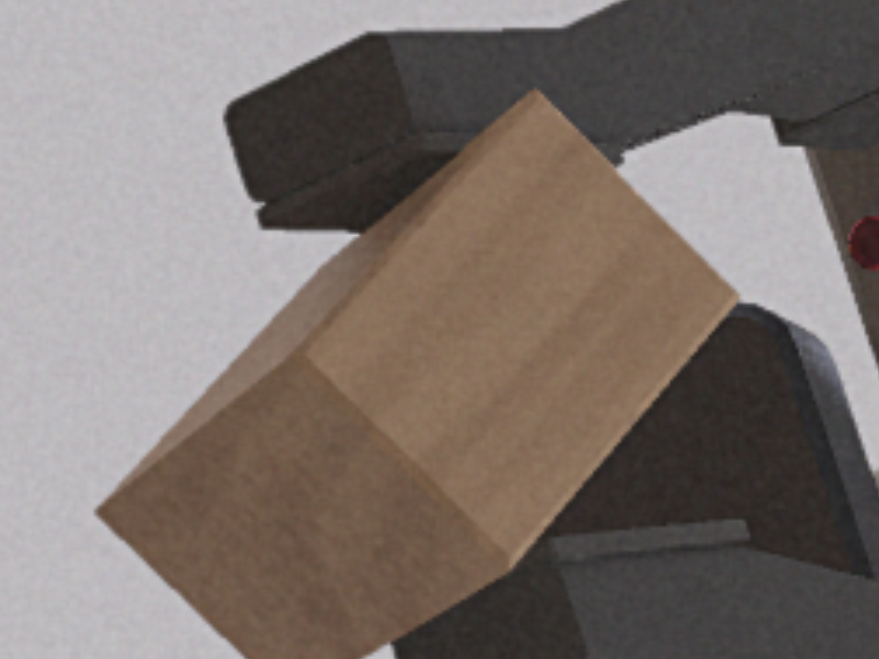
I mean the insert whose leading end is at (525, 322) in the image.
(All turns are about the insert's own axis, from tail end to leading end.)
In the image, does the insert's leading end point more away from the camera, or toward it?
toward
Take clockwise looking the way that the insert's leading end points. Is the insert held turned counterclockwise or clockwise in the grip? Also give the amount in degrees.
clockwise, 31.4°
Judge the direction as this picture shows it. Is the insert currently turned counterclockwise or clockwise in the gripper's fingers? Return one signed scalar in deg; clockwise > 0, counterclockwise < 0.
-31.4
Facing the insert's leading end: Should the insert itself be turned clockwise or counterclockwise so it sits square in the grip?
clockwise
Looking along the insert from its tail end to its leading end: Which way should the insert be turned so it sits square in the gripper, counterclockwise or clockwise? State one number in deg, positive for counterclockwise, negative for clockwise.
31.4
